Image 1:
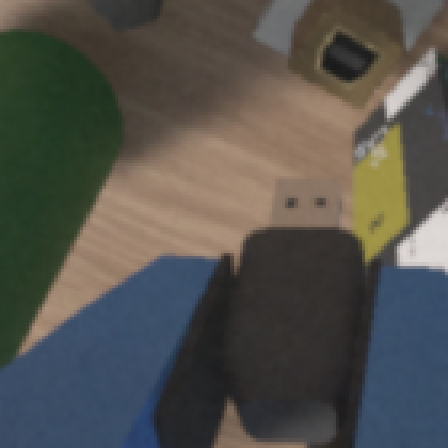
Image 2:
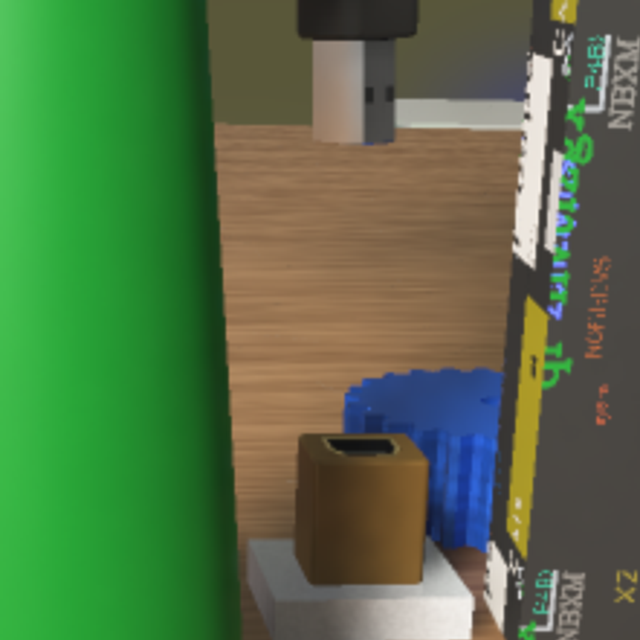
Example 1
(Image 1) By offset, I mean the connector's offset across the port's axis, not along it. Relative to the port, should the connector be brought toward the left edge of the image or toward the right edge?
It should be brought toward the right edge.

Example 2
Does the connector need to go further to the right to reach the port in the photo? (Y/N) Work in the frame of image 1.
Y

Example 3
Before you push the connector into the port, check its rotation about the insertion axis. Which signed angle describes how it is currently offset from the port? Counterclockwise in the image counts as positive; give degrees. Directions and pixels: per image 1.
+34°

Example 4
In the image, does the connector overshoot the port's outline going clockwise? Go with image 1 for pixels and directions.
No.

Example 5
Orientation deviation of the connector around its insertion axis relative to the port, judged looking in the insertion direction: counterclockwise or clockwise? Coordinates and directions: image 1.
counterclockwise

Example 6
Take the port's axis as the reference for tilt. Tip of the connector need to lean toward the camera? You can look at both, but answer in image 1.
Yes

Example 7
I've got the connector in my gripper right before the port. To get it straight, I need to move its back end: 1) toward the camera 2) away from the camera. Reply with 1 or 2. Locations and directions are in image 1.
2

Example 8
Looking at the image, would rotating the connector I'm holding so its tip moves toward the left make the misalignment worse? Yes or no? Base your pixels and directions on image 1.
No

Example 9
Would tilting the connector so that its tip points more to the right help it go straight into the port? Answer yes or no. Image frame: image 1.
no
